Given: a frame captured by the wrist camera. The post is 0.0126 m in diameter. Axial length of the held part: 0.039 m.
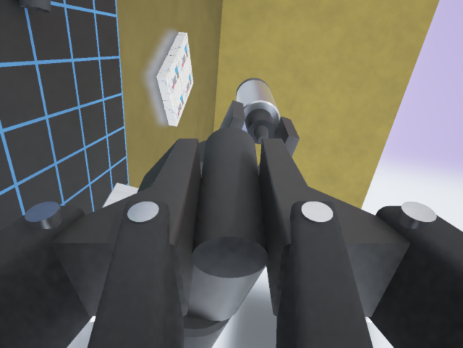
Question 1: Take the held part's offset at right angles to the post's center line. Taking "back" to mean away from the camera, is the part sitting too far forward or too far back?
too far forward
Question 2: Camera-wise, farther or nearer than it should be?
Nearer
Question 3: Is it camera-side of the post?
Yes.
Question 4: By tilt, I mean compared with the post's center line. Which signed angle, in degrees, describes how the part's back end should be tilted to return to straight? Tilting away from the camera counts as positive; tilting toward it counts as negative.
-7.5°
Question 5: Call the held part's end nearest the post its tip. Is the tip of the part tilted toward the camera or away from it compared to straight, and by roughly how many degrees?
Toward the camera, 7.5°
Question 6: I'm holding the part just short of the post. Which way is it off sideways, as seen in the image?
Left.
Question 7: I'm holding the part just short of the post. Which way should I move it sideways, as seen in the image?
Right.
